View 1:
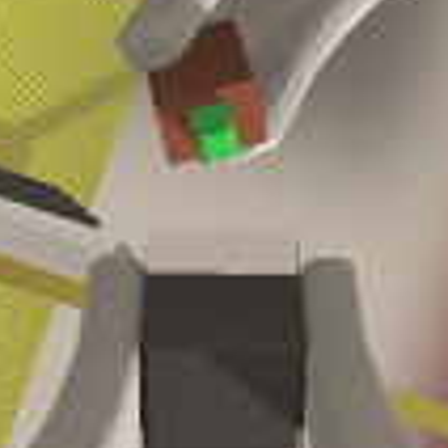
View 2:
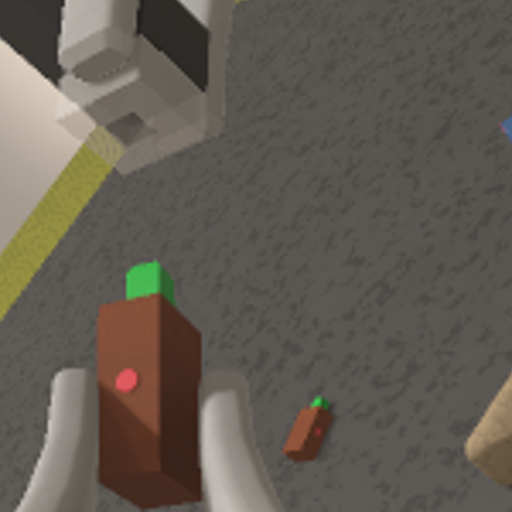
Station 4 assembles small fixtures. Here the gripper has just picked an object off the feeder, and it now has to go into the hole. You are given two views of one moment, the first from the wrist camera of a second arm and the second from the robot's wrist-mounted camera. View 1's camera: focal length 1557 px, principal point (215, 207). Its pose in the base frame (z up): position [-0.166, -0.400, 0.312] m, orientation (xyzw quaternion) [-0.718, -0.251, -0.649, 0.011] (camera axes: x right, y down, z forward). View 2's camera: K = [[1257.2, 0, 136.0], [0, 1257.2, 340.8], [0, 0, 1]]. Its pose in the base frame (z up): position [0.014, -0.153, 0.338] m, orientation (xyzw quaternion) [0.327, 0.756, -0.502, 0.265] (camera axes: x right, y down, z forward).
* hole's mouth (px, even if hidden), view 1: (222, 294)
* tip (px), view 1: (217, 147)
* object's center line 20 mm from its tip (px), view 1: (202, 90)
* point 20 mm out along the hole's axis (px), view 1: (221, 214)
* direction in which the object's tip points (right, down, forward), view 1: [0.10, 0.44, -0.89]
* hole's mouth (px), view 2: (130, 129)
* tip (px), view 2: (150, 269)
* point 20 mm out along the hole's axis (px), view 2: (122, 232)
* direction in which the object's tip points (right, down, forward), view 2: [0.01, -0.91, 0.42]
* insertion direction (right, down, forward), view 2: [0.06, -0.86, 0.51]
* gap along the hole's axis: 28.4 mm
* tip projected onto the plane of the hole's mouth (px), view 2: (160, 117)
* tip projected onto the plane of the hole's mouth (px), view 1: (217, 252)
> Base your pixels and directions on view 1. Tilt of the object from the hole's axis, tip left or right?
right
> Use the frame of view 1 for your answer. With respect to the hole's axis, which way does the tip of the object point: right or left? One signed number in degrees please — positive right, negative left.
6.1
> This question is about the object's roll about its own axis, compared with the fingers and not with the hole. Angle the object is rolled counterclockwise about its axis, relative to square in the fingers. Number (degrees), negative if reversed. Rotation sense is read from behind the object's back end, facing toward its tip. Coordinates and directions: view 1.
26.1
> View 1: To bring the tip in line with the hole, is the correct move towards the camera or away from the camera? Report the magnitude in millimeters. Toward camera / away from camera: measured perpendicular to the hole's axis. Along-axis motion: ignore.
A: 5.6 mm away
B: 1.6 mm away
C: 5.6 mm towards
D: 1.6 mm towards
A
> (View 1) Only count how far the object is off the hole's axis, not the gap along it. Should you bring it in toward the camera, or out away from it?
Out away from it
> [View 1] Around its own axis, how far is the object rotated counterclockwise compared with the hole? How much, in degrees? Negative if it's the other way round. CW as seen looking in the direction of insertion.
-13.2
